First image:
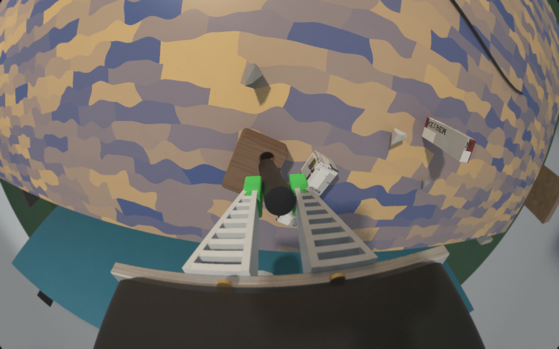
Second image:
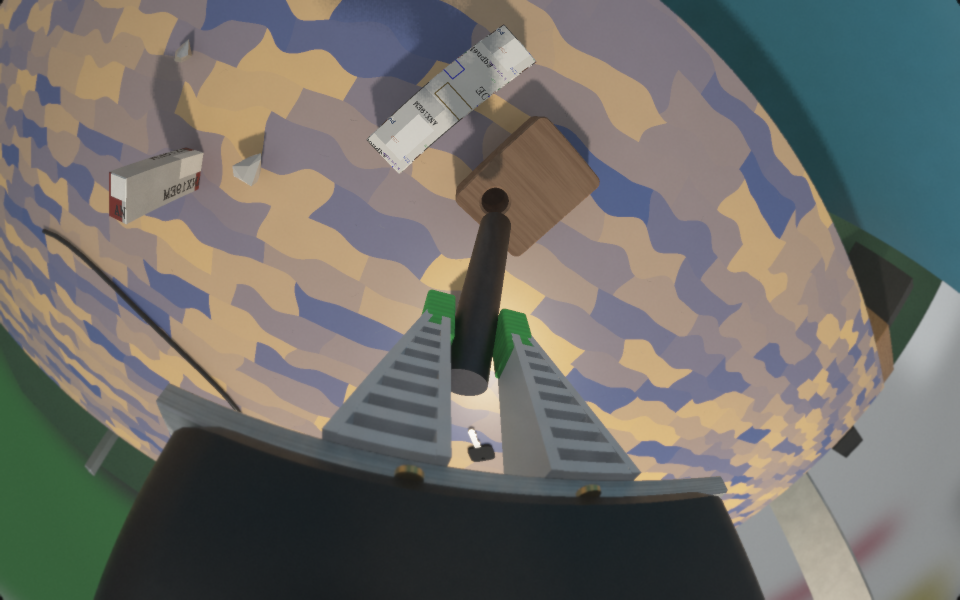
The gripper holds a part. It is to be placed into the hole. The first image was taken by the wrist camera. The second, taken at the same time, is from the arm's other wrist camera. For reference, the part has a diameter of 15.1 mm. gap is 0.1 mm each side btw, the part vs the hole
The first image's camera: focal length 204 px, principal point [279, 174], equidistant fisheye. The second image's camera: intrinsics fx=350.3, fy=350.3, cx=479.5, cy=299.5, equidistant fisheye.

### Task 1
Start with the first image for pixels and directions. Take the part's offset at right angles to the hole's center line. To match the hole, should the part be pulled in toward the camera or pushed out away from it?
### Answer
Pushed out
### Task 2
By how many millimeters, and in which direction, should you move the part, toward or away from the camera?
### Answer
6 mm away from the camera
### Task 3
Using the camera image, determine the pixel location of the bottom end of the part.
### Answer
[266, 166]
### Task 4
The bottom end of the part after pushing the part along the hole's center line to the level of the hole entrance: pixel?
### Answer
[267, 154]
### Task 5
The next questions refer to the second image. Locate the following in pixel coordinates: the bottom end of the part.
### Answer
[495, 225]
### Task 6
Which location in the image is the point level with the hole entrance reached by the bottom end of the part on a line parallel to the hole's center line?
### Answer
[491, 210]
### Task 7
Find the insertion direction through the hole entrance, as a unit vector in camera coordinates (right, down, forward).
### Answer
[-0.04, -0.50, 0.87]
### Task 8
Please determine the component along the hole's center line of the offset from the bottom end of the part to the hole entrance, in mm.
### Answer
27
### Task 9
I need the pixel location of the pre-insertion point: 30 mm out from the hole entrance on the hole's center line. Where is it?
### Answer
[500, 216]
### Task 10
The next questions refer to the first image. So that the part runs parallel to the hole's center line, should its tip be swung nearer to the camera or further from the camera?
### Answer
Nearer
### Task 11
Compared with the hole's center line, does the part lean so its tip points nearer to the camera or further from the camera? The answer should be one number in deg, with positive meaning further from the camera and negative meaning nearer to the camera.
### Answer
17
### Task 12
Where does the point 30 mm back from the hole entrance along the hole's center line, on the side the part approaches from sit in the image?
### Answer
[266, 173]
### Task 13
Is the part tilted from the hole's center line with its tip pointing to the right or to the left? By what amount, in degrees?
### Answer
4° left
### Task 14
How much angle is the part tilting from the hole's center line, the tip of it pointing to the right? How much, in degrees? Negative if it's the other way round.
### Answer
-4
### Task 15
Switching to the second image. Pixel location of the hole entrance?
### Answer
[495, 201]
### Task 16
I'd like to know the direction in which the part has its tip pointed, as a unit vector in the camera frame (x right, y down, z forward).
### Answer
[0.14, -0.69, 0.71]
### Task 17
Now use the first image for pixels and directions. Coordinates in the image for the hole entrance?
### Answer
[267, 159]
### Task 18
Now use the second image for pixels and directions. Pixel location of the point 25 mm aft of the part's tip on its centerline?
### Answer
[489, 255]
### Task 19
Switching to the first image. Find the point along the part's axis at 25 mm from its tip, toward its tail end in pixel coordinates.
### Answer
[269, 172]
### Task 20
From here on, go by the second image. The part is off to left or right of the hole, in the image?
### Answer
Left
